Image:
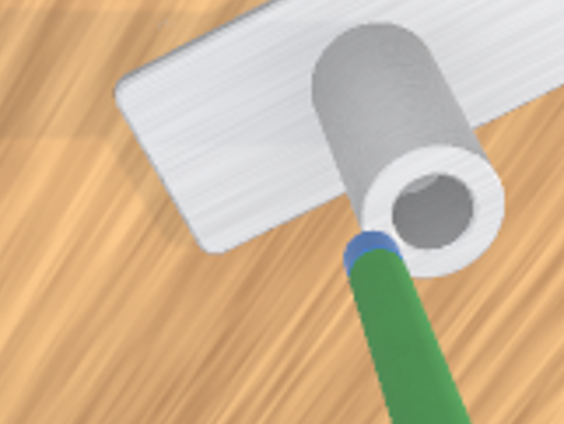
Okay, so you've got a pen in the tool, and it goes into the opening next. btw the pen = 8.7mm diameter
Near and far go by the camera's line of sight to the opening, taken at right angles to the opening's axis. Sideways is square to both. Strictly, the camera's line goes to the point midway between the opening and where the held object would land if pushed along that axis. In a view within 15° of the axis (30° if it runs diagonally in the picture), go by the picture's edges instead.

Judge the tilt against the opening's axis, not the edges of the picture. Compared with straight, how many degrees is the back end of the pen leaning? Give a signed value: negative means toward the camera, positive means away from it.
-14.0°

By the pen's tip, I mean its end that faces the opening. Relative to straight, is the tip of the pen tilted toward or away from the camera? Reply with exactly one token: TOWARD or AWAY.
AWAY

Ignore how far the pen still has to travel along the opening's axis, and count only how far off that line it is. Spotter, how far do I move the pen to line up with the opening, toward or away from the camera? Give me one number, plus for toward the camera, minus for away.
-11 mm

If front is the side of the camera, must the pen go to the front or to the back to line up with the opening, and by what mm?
To the back, 11 mm.
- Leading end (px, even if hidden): (371, 256)
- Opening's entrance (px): (433, 214)
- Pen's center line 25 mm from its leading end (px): (388, 305)
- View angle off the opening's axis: 30.1 deg
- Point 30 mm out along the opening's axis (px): (475, 305)
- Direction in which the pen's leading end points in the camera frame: [-0.07, -0.39, 0.92]
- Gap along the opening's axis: 23 mm
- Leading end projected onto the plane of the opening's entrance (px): (345, 188)
